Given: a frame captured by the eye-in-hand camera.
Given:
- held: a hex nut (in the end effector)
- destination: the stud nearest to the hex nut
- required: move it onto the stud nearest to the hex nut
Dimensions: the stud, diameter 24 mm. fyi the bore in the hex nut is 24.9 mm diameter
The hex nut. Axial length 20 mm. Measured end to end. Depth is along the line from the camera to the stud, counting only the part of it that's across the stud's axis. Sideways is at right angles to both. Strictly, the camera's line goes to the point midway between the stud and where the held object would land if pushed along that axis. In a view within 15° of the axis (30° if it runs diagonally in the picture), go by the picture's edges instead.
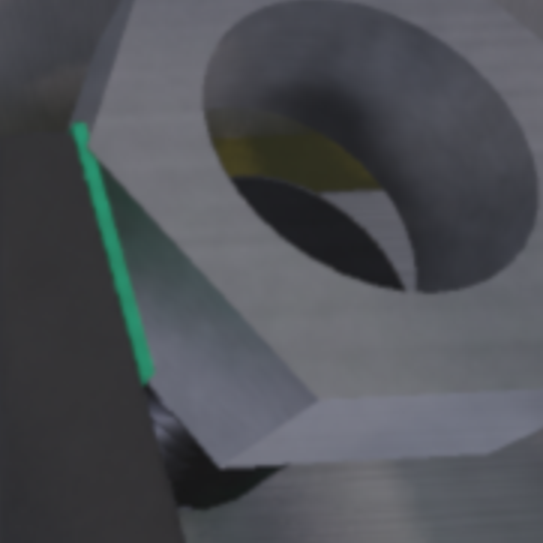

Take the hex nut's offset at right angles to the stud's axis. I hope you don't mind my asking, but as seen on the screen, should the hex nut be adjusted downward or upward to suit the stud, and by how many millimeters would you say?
Downward, 4 mm
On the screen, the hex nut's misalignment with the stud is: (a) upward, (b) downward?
(a) upward
